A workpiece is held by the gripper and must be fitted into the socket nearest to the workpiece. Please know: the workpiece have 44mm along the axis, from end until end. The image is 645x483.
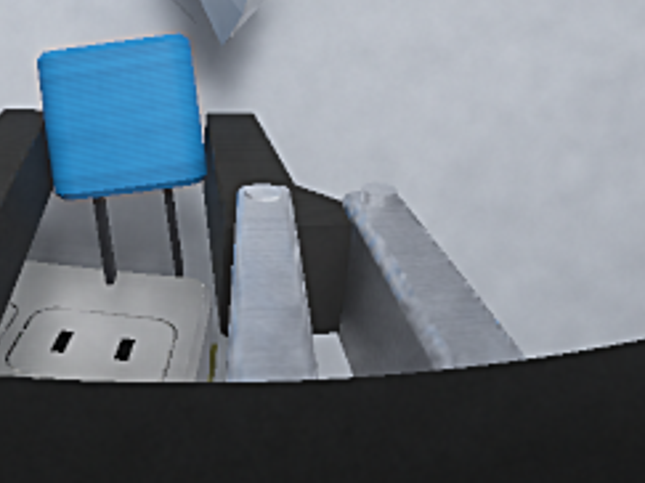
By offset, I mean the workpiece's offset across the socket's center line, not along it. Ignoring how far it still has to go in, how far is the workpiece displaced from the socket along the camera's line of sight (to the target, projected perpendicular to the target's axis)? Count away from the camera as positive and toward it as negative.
-3 mm

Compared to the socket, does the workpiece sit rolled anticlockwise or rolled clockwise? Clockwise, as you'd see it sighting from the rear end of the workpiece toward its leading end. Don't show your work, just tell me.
anticlockwise

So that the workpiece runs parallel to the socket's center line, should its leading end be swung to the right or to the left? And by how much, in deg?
left, 7°

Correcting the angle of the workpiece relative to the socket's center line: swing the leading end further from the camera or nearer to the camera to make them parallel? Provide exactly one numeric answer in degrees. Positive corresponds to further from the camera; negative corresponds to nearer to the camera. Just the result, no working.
16

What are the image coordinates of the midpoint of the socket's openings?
x=93, y=345

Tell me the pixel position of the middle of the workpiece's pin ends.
x=145, y=277

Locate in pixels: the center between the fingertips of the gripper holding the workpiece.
x=127, y=152

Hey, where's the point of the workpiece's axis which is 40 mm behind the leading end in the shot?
x=115, y=63

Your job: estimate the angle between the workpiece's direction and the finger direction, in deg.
104°

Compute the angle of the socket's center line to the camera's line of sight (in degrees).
55°

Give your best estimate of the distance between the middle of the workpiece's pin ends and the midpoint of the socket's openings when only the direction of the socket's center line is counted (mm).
18 mm

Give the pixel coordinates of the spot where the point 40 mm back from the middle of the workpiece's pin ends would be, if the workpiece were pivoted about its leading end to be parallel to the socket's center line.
x=145, y=68

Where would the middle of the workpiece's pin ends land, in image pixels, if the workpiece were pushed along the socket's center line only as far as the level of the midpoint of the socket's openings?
x=146, y=353
